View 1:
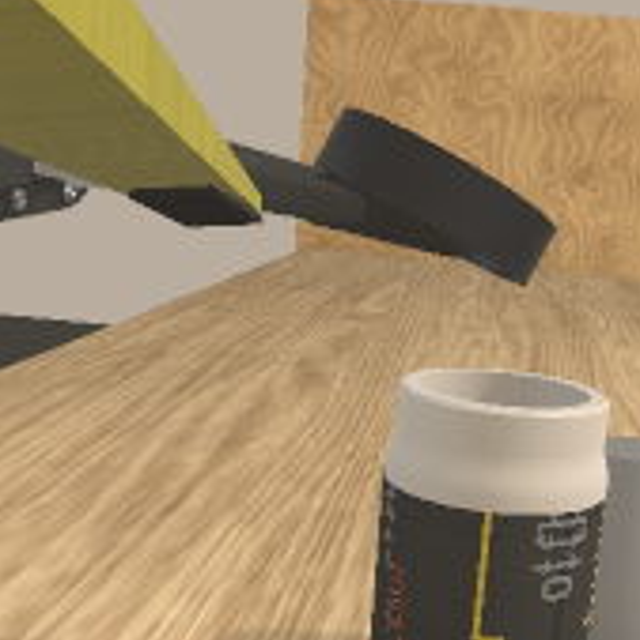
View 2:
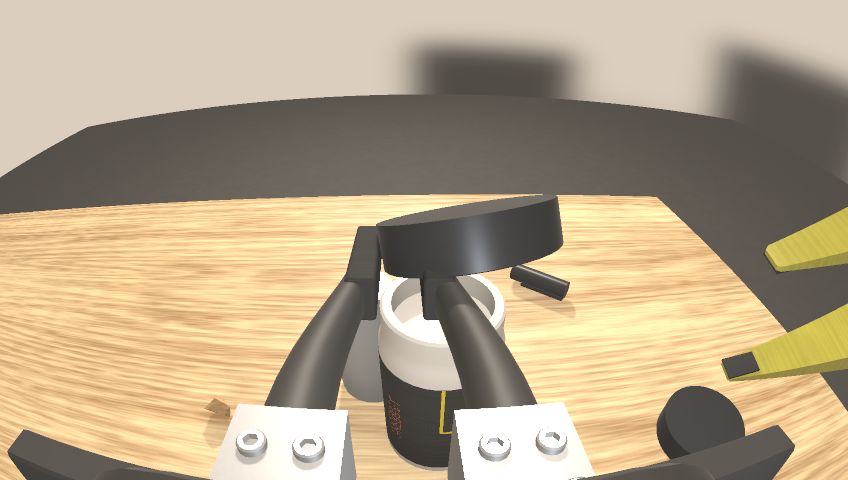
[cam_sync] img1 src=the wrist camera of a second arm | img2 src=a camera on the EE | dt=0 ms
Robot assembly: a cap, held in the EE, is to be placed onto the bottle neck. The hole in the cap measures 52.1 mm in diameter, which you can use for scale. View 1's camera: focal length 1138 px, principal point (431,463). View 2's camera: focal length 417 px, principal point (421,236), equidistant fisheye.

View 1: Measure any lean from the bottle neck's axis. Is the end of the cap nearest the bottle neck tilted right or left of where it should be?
left

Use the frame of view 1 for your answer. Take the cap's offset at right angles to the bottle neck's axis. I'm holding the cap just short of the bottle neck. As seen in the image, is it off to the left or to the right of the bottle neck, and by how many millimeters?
To the left, 23.4 mm

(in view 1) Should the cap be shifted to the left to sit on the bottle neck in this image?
No

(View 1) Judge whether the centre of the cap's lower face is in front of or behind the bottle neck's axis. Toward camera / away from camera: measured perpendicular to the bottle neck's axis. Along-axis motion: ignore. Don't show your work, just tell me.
In front

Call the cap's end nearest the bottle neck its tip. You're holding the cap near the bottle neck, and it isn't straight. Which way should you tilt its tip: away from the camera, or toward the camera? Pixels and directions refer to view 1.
away

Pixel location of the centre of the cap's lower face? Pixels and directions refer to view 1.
(420,227)

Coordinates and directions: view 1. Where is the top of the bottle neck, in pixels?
(504,388)

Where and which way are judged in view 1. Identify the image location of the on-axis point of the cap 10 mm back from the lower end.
(441,188)

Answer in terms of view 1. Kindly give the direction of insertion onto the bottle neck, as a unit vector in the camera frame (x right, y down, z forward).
[-0.09, 0.96, 0.26]

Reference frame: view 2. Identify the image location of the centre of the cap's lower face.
(473,254)

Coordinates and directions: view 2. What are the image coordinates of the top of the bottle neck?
(443,300)

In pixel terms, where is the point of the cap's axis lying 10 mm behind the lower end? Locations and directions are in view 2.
(468,222)

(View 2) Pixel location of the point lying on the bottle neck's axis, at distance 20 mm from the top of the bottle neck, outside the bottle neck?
(444,259)

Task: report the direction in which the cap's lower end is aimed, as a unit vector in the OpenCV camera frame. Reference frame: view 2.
[0.17, 0.98, 0.12]

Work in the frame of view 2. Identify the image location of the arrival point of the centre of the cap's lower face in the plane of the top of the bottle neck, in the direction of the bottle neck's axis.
(465,340)

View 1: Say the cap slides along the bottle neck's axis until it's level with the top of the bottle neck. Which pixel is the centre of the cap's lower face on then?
(407,384)

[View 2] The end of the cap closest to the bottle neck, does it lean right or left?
It leans right.

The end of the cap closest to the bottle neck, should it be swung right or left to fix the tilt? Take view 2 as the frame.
It should be swung left.

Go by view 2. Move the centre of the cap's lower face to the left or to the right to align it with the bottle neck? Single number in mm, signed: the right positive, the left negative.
-9.7

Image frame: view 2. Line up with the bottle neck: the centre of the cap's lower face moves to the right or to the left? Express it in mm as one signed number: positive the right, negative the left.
-9.7
